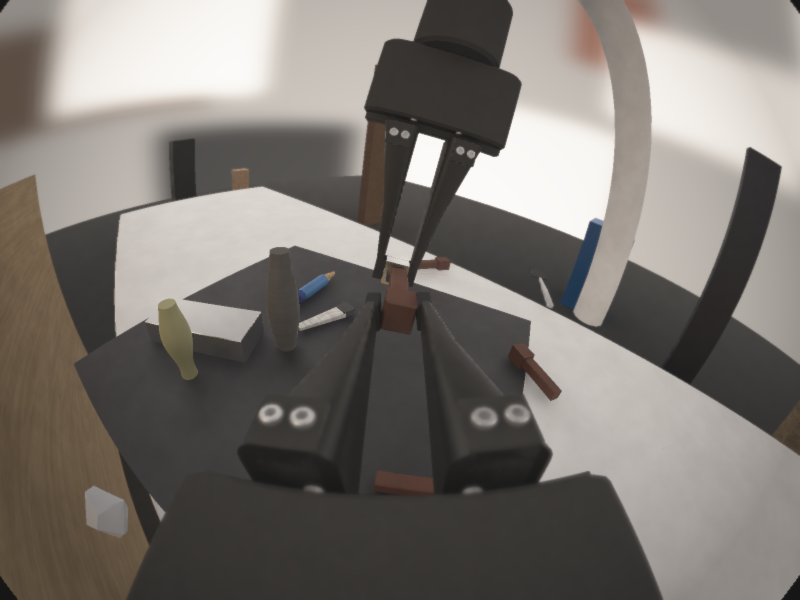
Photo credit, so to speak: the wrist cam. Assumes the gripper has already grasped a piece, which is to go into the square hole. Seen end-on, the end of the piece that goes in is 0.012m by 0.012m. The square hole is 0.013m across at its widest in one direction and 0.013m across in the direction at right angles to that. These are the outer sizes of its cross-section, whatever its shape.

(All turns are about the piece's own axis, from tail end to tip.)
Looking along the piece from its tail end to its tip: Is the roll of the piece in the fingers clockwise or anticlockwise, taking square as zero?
clockwise

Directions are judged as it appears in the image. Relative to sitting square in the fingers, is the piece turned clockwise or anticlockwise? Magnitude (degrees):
13.7° clockwise

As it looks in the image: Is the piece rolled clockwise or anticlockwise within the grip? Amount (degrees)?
13.7° clockwise

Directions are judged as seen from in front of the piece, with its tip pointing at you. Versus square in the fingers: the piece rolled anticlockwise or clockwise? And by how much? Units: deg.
13.7° anticlockwise
